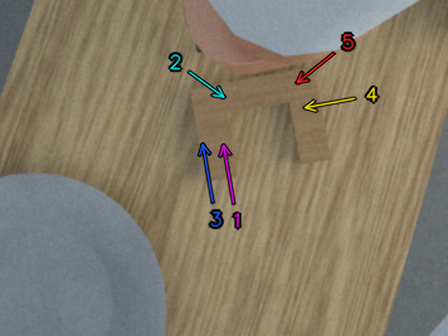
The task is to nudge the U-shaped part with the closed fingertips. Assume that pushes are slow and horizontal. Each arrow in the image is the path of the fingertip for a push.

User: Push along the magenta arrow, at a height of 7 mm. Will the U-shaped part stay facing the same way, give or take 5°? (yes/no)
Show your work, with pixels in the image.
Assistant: The push goes from (233, 203) to (223, 145).
In the image, it goes mostly up.
The center of mass is at (258, 115).
The push's line passes left of the center of mass.
Pushing up, left of the center of mass, turns it clockwise.
Answer: no
